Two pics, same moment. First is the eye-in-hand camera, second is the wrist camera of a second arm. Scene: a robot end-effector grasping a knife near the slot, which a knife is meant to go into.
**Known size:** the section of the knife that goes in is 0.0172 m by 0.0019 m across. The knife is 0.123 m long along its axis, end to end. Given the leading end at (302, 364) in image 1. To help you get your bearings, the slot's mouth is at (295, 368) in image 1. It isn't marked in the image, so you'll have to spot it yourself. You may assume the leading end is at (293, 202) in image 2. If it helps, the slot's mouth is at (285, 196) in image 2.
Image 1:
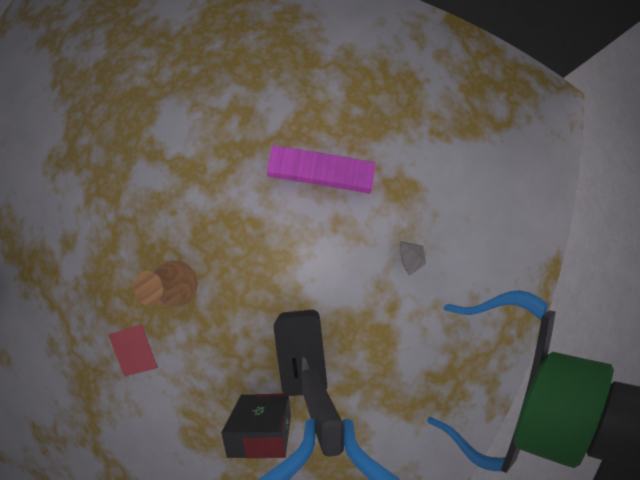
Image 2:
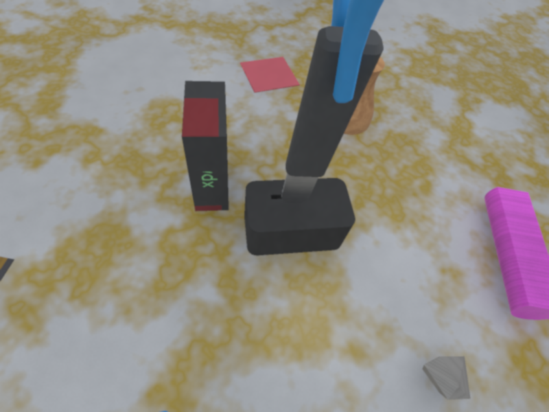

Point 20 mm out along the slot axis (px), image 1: (293, 376)
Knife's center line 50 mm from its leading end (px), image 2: (308, 160)
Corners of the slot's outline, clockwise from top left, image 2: (270, 194), (298, 193), (299, 197), (271, 199)
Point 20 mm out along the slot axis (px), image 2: (289, 177)
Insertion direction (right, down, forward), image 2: [-0.10, 0.54, 0.84]
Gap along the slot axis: 3.1 mm
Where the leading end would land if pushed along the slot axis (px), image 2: (292, 204)
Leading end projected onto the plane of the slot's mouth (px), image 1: (302, 363)

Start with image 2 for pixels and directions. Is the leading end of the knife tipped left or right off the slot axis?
Left

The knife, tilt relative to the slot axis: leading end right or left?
Left

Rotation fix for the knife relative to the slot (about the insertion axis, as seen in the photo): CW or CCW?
CCW

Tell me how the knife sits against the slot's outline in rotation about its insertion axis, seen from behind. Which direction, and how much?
Clockwise, 5 degrees

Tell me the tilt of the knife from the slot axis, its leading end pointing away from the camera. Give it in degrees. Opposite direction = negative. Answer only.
8

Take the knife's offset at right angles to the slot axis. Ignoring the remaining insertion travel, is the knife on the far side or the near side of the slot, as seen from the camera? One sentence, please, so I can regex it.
It is on the near side.

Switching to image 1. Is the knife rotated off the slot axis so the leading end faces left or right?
Left

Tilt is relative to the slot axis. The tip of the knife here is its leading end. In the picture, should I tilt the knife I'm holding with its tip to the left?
No

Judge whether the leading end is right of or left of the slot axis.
Right

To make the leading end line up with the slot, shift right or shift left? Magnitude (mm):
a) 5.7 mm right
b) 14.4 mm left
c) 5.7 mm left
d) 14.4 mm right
c
